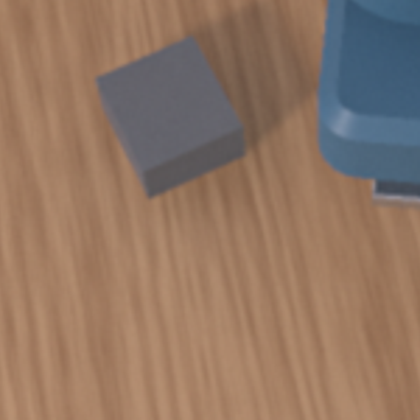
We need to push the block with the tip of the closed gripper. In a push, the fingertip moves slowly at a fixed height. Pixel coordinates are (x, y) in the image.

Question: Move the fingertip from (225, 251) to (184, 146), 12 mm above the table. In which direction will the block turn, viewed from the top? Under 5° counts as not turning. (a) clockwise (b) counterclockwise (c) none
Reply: c

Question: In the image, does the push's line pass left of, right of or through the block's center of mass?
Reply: Through it

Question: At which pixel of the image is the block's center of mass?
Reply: (170, 117)
